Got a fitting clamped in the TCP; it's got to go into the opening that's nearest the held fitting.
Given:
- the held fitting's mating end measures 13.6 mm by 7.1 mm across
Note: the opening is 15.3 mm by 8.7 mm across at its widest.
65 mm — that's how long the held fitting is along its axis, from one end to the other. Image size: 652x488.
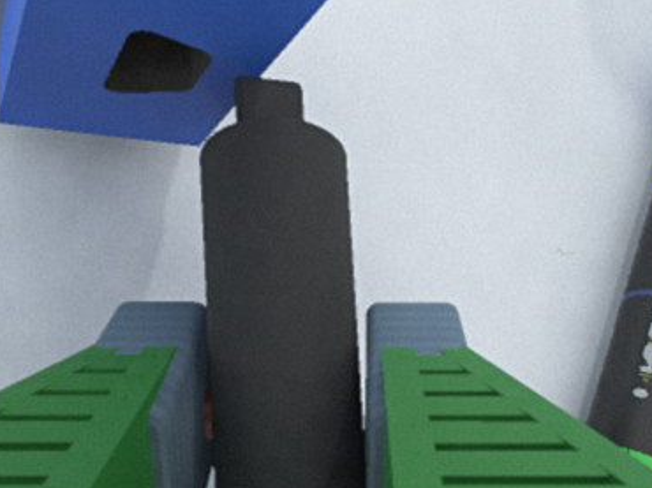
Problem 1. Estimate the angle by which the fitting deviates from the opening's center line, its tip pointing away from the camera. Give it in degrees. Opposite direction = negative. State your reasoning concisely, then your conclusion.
If it were straight, the fitting would be seen about 68° from end-on
It's seen about 69° from end-on
Its rear end leans 69 - 68 = 1° away from the camera, so its tip points toward the camera
=> -1
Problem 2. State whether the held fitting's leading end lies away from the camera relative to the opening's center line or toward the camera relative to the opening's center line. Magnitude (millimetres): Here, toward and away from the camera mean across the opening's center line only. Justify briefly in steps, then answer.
Tip at (270, 97), opening at (159, 68)
Gap along the axis ≈ 0.3 mm
Pushed straight in, it lands at (270, 94)
Its miss has a component of 23.8 px away from the camera
Scale that way ≈ 3.82 px/mm
Offset = 23.8 / 3.82 = 6.2 mm
=> 6.2 mm away
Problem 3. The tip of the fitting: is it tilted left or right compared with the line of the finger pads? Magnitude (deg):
4° left
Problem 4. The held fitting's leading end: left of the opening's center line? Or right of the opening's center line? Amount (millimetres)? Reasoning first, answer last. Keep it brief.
Tip at (270, 97), opening at (159, 68)
Gap along the axis ≈ 0.3 mm
Pushed straight in, it lands at (270, 94)
Its miss has a component of 111.0 px right
Scale that way ≈ 9.52 px/mm
Offset = 111.0 / 9.52 = 11.7 mm
=> 11.7 mm right
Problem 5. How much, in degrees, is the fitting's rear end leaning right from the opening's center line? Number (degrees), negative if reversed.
2
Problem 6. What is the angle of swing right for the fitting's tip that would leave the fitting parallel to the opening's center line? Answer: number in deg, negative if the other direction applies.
2
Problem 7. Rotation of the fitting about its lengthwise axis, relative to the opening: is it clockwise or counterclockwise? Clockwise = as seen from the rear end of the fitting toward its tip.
counterclockwise
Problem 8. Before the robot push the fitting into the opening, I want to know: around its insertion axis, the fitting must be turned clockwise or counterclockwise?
Clockwise
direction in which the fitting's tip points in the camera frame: [-0.06, -0.99, 0.11]
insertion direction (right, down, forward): [-0.04, -0.99, 0.13]
